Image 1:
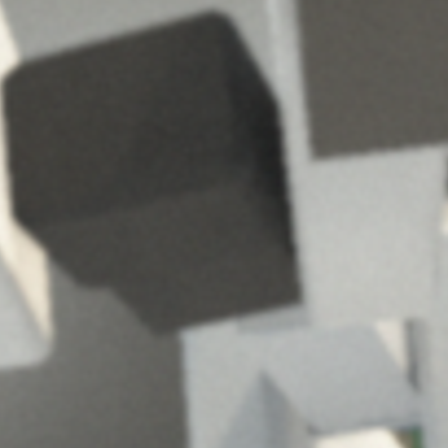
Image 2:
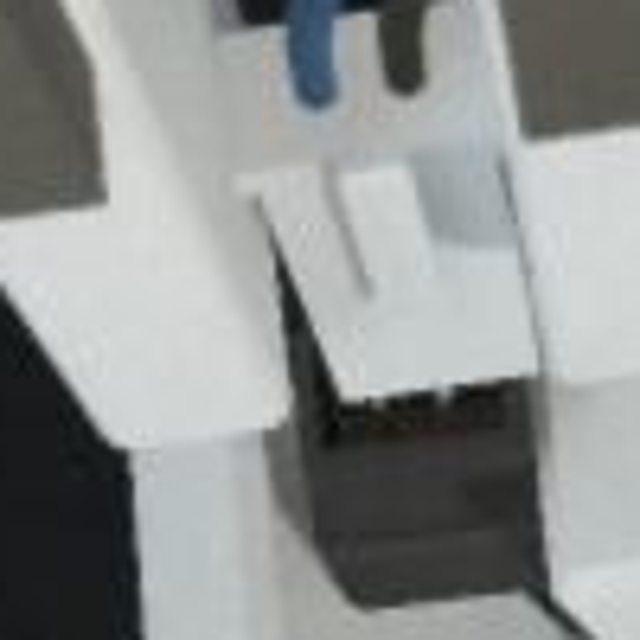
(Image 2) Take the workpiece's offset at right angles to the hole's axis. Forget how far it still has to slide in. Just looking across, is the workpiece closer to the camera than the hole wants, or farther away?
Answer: closer
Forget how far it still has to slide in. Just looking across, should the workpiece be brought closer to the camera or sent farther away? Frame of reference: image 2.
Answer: farther away
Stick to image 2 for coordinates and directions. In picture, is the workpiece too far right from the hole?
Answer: Yes
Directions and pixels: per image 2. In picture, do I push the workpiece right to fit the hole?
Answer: No
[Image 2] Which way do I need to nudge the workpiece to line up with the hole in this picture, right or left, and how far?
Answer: Left, 2.5 mm
